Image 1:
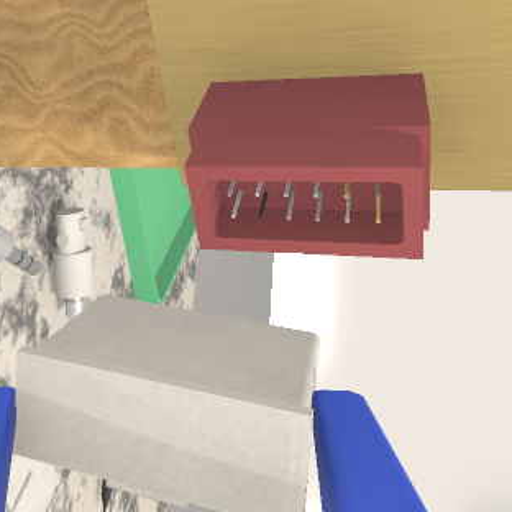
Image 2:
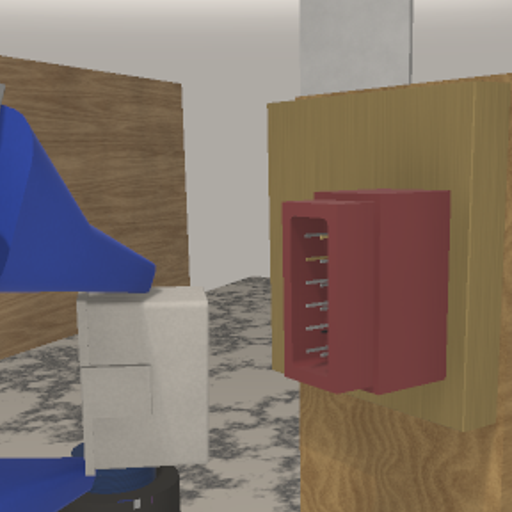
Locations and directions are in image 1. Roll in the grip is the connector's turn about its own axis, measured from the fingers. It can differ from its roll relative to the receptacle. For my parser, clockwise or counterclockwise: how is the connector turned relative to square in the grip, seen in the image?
clockwise

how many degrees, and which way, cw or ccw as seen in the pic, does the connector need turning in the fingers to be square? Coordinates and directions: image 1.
4° ccw

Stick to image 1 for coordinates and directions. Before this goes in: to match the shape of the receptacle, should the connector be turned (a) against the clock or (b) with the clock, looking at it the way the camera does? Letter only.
a

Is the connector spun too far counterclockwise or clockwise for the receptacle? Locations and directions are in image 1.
Clockwise

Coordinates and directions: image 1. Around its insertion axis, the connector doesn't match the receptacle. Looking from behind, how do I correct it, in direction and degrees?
Counter-clockwise by 7°

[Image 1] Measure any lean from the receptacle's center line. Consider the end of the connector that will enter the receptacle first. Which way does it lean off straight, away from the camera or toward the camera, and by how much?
Away from the camera, 26°

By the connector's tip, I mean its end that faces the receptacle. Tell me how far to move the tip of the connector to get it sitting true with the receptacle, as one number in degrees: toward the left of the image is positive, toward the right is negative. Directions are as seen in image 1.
5°

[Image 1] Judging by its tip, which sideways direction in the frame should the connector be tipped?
Left

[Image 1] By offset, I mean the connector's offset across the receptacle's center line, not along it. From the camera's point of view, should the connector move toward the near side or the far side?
Toward the near side.

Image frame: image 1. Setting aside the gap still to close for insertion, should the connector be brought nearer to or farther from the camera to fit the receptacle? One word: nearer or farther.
nearer

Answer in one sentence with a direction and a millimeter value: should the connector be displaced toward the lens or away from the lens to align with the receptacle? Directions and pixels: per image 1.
It should be displaced 8.6 mm toward the lens.

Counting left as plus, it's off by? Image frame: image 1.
12.1 mm

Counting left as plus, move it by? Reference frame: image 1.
-12.1 mm

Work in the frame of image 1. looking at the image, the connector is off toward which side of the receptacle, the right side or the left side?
the left side
